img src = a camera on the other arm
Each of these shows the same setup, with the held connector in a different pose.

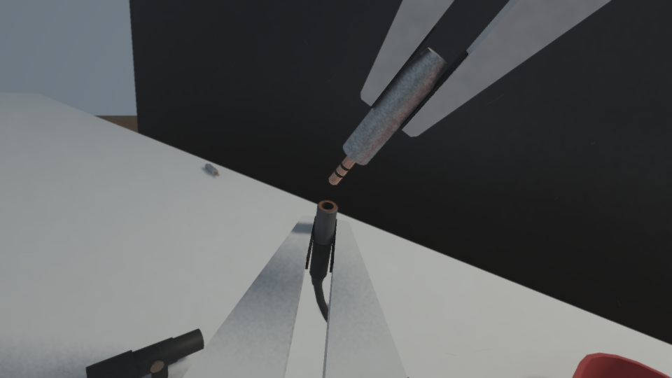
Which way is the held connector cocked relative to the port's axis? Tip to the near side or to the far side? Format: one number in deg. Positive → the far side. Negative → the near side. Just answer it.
4

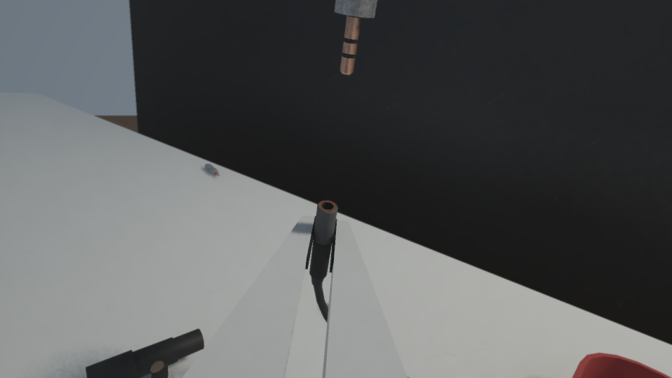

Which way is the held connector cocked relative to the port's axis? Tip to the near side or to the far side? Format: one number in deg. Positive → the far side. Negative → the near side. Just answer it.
0
